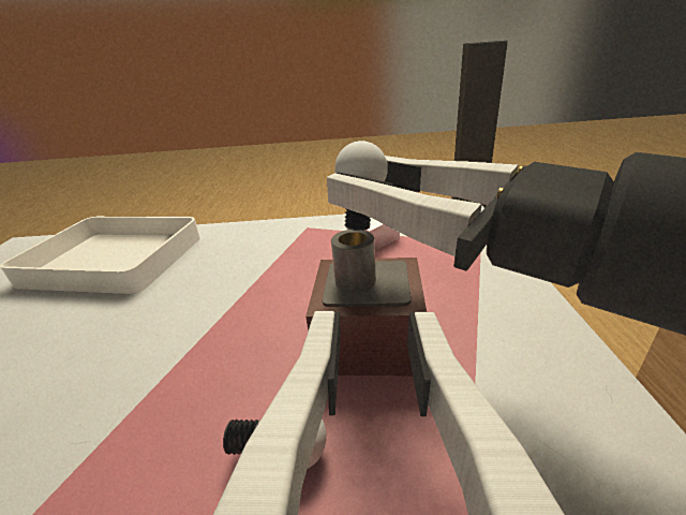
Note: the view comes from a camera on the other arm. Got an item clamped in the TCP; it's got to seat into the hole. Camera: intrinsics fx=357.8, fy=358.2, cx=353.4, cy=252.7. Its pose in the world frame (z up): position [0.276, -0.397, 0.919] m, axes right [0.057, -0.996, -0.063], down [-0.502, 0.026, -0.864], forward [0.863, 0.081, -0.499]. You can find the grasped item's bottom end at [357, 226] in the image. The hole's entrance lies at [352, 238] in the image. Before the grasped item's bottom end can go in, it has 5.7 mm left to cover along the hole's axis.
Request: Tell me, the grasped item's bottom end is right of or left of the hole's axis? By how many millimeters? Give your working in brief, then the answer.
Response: Leading end at [357, 226], hole at [352, 238]
Gap along the axis ≈ 5.7 mm
Pushed straight in, it lands at [357, 234]
Its miss has a component of 5.6 px right
Scale that way ≈ 1.57 px/mm
Offset = 5.6 / 1.57 = 3.6 mm
=> right, 3.6 mm
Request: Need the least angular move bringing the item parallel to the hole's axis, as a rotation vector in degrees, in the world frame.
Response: [-7, -7, 0]
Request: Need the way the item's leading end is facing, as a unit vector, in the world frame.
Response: [-0.13, 0.11, -0.99]
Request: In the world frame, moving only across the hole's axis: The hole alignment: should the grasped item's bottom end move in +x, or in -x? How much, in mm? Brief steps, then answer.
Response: Move right ≈ -3.5 mm, along [0.09, -1.00, 0.00]
Move away from the camera ≈ -4.6 mm, along [1.00, 0.09, 0.00]
x: -3.5 × 0.09 + -4.6 × 1.0 = -4.9 mm
=> -x, 4.9 mm
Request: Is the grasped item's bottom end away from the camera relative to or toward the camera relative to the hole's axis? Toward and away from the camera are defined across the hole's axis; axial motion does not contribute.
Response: away
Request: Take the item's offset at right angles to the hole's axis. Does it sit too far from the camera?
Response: Yes.
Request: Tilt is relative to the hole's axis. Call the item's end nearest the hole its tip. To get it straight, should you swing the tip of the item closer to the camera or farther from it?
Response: farther
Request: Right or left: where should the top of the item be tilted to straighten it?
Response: left
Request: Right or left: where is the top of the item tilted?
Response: right
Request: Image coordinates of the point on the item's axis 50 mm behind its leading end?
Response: [362, 144]
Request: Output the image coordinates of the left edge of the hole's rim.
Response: [338, 239]
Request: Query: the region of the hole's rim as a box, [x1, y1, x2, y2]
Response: [338, 232, 366, 245]
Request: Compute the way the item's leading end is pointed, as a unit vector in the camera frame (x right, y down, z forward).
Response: [-0.06, 0.92, 0.39]
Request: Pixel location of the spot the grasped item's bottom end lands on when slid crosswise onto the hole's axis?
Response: [351, 230]
